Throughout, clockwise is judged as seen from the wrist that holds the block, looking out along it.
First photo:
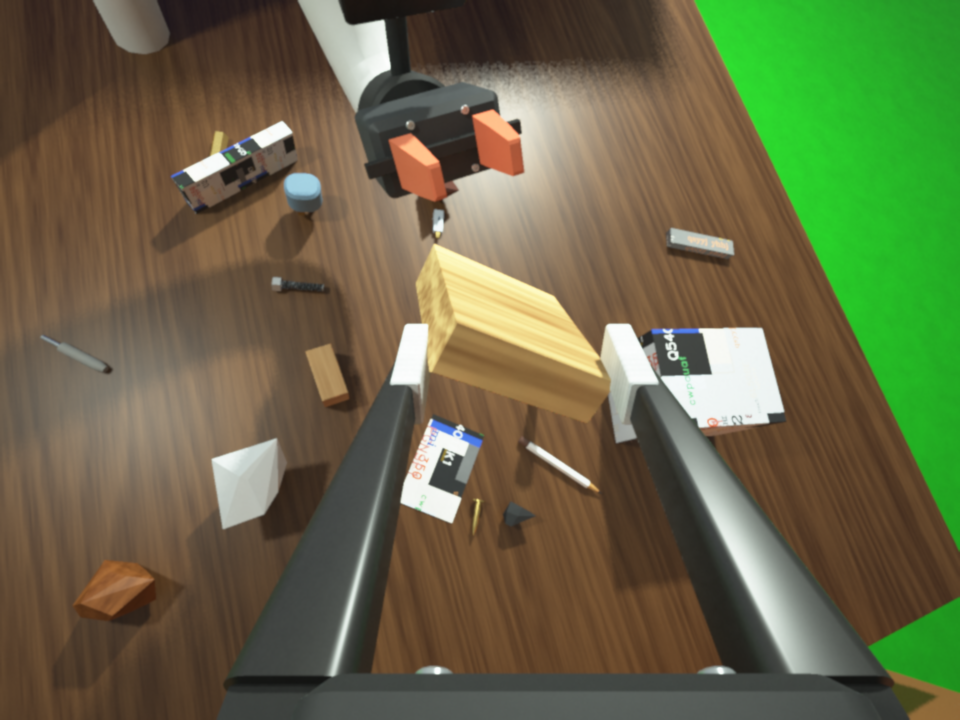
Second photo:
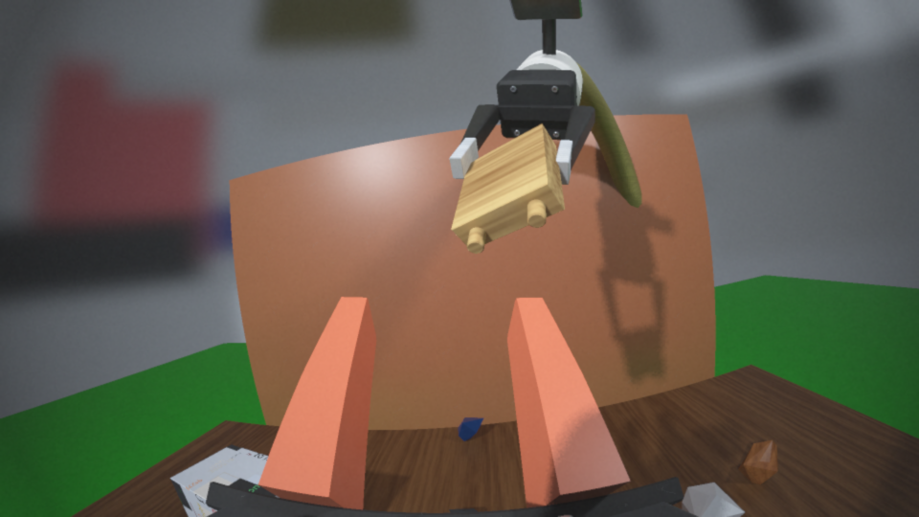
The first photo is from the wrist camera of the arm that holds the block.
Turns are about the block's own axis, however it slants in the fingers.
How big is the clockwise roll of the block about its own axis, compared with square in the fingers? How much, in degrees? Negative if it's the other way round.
27.5

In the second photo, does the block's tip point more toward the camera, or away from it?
toward

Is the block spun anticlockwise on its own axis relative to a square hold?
no
